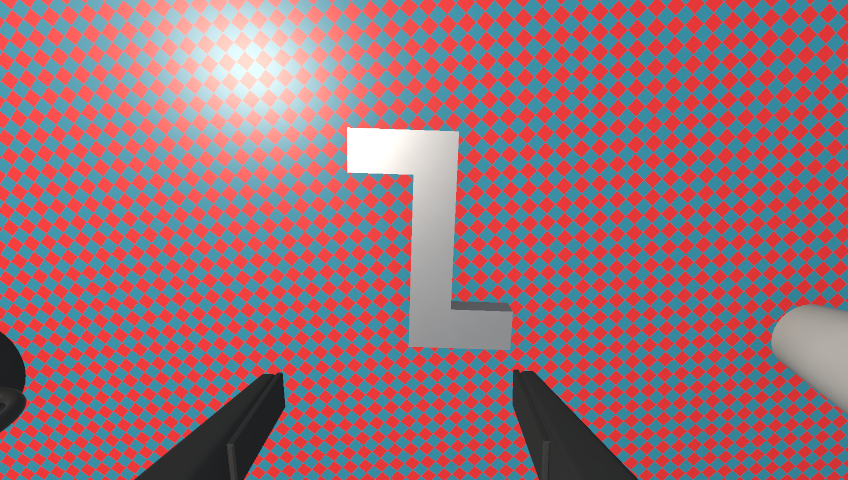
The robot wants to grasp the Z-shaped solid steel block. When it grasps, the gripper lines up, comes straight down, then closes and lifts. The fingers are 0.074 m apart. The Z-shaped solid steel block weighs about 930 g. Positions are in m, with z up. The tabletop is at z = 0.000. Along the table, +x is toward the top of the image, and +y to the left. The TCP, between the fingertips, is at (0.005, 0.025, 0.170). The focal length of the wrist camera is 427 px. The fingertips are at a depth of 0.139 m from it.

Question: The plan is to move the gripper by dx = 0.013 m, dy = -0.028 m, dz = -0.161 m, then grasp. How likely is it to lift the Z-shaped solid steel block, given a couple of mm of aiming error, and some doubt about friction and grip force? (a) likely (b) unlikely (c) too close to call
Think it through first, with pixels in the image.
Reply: Open fingertips: (399, 248) and (507, 247)
Their height above the table: 0.009 m
Way in: clear.
The fingers overlap it by 0.010 m from their tips.
Width at the pads: 0.028 m
Once gripped, the pads press on it head-on.
Weight: about 930 g
Center of mass: (432, 241), 0.005 m horizontally from the middle of where it's gripped
The pads can hold that.
Answer: a

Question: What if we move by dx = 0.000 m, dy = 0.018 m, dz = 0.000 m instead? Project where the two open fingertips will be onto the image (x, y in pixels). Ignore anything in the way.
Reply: (230, 389) and (458, 386)

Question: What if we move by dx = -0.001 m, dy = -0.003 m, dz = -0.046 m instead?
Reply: (326, 335) and (499, 333)

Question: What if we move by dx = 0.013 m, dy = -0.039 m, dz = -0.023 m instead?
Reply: (406, 324) and (606, 321)

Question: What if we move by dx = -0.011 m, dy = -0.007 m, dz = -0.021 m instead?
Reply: (323, 386) and (518, 384)
